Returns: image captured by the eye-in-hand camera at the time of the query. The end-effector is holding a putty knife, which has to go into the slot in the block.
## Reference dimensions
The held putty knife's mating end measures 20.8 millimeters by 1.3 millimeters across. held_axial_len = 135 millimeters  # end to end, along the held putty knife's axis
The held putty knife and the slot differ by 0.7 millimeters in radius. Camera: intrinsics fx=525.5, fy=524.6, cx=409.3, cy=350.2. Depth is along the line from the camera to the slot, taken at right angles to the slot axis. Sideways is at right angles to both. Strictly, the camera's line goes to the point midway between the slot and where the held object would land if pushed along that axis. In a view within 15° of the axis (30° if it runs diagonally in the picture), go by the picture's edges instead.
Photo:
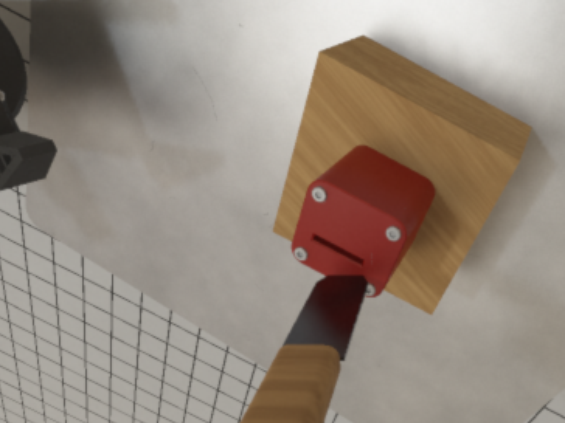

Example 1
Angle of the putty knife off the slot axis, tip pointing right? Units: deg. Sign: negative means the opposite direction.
-5

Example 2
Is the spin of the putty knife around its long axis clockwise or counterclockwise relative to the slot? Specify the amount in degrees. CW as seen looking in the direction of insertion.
25 deg counterclockwise

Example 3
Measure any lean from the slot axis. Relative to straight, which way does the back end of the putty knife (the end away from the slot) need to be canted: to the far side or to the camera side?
Far side

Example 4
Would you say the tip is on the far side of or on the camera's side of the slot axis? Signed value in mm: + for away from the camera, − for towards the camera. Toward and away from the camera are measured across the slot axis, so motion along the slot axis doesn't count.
6.1
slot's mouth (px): [337, 250]
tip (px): [345, 275]
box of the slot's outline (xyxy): [312, 234, 363, 266]
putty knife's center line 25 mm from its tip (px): [334, 301]
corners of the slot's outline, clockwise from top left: [314, 234], [363, 260], [361, 266], [312, 240]
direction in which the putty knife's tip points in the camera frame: [0.06, -0.51, 0.86]
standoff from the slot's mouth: 1.8 mm
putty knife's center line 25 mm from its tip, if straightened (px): [321, 307]
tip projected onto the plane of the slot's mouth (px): [347, 273]
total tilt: 14 deg
